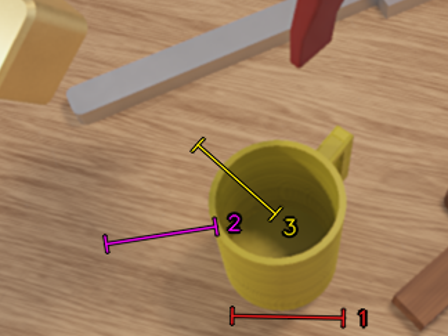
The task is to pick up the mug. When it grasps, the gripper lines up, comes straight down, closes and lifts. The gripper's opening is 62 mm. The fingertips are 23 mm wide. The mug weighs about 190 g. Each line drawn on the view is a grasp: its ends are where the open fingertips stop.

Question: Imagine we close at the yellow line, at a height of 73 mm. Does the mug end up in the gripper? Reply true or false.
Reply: true
